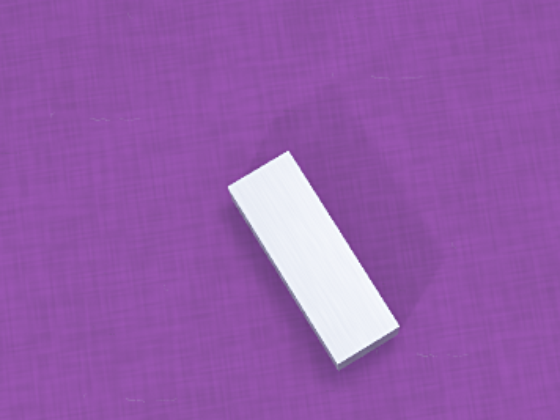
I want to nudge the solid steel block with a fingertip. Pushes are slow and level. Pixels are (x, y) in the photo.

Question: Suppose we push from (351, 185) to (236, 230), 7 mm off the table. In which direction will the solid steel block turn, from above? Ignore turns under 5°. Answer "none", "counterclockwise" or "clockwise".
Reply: counterclockwise
